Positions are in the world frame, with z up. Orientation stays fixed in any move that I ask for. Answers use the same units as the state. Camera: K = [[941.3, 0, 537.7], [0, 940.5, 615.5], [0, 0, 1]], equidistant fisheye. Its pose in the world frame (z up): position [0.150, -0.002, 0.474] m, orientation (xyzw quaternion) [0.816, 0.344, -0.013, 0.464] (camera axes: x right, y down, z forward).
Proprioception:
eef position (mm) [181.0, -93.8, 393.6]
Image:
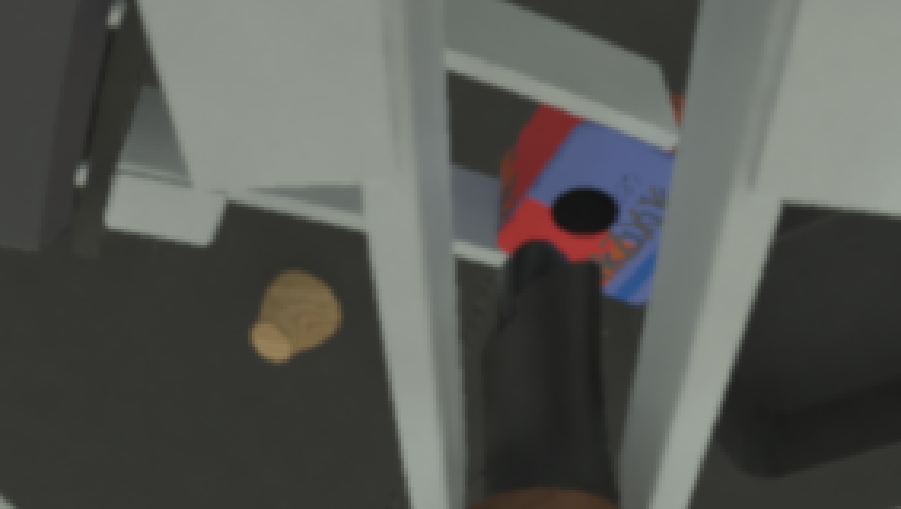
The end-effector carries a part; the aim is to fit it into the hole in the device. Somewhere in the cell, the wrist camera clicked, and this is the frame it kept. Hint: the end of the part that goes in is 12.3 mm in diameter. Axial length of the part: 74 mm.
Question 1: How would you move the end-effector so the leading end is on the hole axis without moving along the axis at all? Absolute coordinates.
[195.0, -101.4, 387.6]
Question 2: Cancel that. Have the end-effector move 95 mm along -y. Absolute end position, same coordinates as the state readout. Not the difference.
[181.0, -188.8, 393.6]
